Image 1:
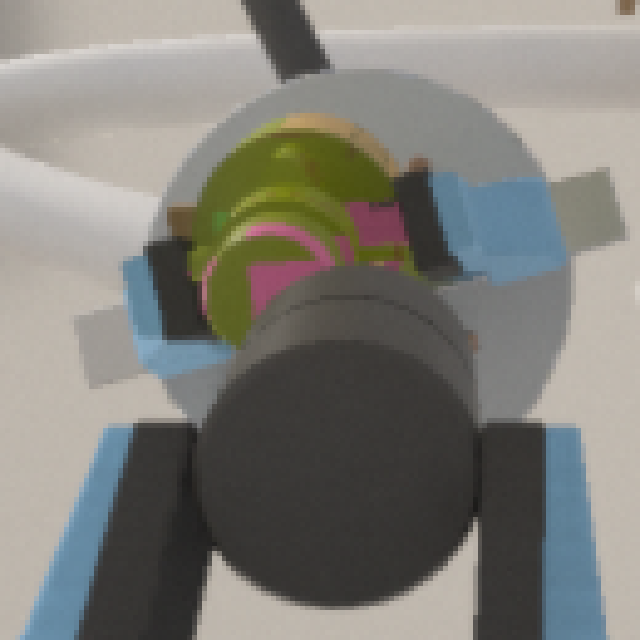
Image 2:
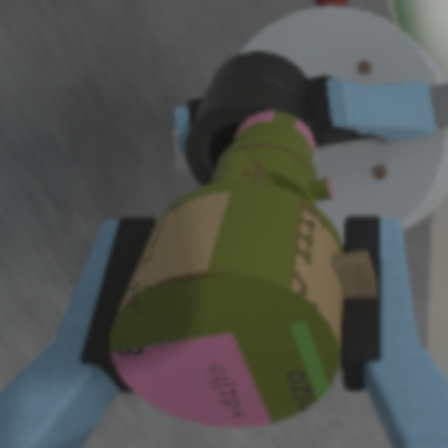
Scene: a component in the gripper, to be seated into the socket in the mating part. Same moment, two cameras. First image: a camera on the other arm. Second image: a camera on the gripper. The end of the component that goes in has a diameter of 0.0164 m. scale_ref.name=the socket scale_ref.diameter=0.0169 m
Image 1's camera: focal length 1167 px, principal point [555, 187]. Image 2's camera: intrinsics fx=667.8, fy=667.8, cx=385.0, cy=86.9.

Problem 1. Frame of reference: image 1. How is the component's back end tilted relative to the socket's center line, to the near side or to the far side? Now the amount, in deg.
0 degrees

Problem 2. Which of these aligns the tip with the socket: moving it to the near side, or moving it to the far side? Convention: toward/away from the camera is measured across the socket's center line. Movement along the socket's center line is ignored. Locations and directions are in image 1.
far side

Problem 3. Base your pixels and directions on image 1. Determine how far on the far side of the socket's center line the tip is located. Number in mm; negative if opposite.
-3.3

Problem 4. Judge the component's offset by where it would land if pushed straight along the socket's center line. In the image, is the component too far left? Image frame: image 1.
Yes

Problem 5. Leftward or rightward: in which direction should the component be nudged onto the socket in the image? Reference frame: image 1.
Rightward

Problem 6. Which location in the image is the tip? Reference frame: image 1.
[269, 296]

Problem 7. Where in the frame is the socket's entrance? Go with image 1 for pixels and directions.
[358, 376]

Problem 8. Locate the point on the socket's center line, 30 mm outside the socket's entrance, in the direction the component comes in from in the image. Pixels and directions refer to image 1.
[371, 303]

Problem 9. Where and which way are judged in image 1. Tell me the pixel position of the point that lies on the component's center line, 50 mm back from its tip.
[310, 212]

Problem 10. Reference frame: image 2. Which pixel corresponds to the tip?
[275, 143]

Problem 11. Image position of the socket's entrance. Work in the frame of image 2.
[244, 156]

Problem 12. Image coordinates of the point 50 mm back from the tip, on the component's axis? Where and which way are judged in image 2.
[230, 335]

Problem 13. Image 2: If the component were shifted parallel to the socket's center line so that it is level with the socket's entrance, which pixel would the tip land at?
[280, 119]

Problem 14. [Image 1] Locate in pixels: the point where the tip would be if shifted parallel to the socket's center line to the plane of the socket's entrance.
[257, 319]

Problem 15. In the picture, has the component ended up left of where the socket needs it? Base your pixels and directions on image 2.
No
